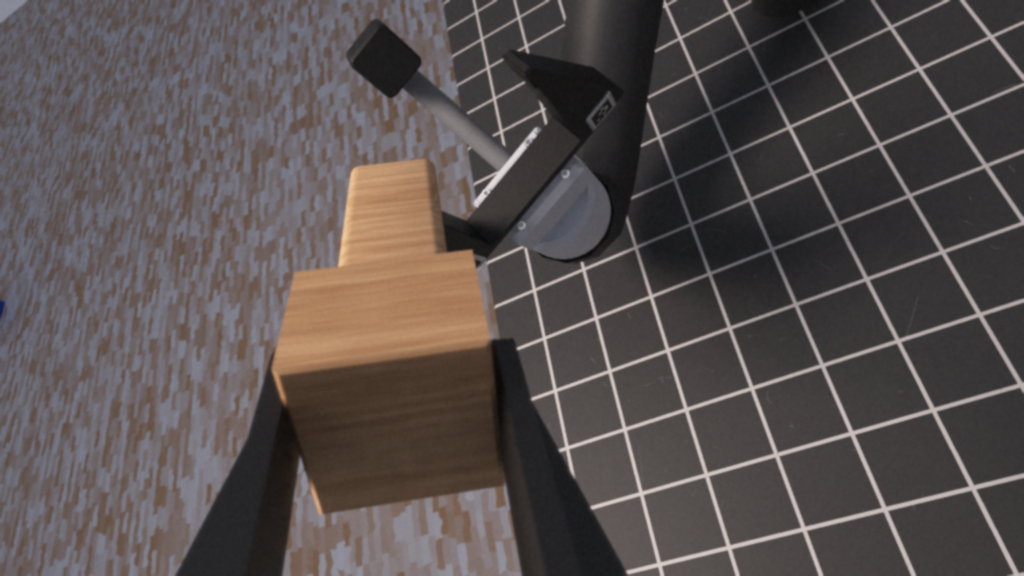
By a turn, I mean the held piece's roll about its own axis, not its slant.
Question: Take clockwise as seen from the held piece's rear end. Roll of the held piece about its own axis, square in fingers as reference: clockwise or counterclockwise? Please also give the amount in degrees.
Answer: counterclockwise, 6°
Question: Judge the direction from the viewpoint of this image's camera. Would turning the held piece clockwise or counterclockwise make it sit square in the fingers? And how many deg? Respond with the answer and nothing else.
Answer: clockwise, 6°
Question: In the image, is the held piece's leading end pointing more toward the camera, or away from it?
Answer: away
